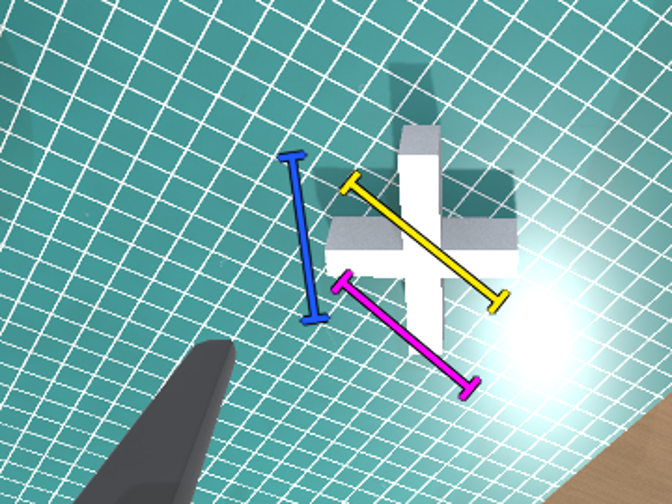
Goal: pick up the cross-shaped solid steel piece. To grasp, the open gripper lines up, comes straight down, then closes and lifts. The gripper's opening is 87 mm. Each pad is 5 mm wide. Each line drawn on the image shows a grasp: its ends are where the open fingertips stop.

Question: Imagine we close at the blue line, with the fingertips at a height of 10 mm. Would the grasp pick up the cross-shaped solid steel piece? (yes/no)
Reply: no
